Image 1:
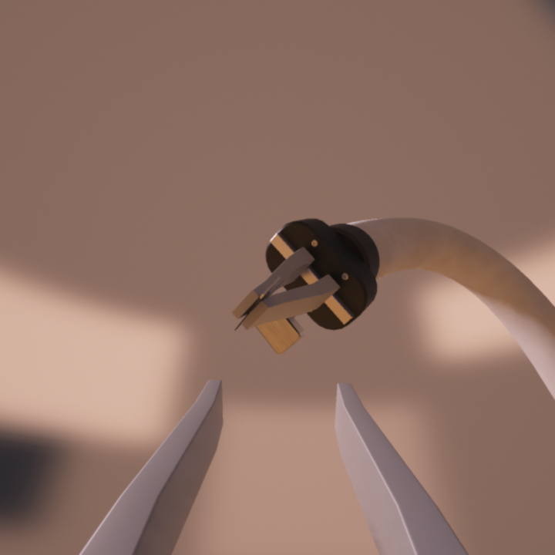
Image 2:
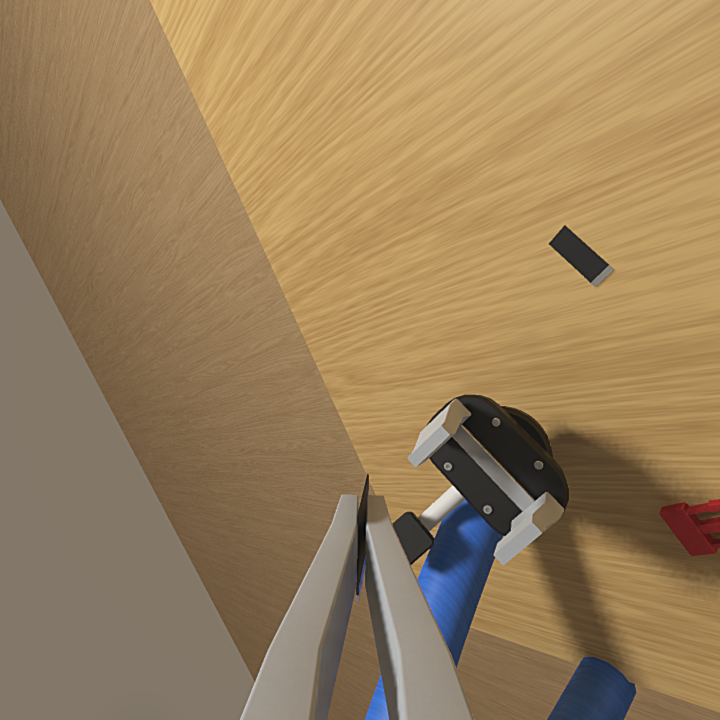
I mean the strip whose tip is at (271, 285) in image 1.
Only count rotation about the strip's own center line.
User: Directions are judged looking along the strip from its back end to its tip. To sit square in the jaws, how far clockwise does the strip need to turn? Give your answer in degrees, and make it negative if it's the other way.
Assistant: -10
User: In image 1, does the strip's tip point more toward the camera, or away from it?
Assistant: toward
